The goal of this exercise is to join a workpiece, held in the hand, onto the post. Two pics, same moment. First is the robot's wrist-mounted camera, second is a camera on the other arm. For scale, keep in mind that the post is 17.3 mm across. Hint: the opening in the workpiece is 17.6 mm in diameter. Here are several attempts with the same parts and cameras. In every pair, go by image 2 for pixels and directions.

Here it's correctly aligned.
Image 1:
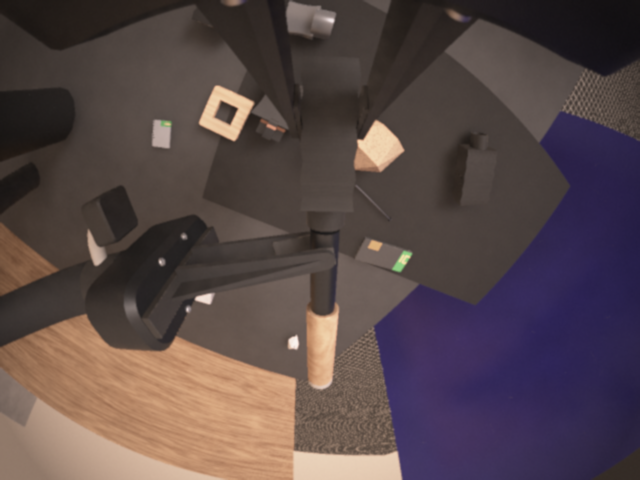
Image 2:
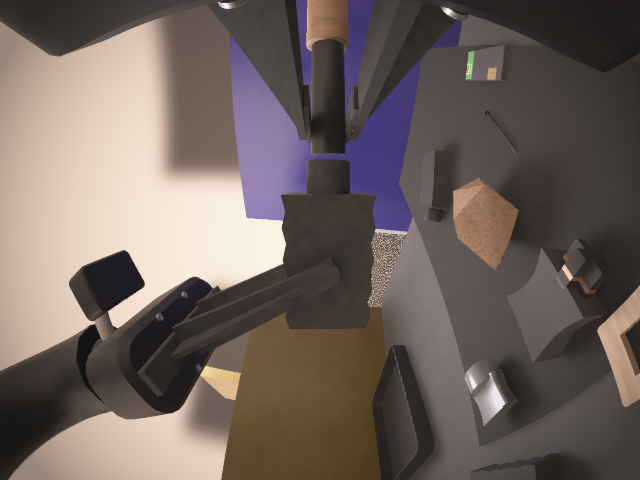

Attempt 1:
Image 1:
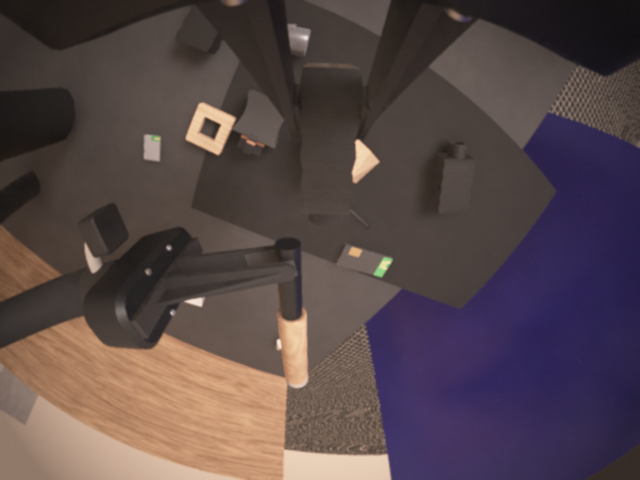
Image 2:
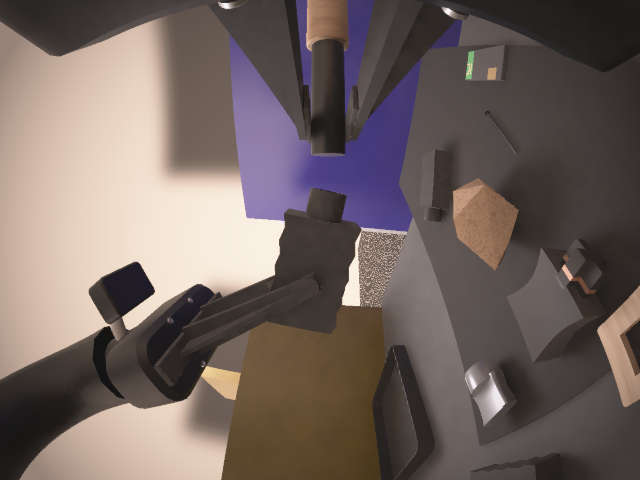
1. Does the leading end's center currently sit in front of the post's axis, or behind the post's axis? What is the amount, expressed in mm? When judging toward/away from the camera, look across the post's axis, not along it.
Behind, 23.1 mm

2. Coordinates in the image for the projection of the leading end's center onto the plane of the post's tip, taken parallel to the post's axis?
[329, 158]
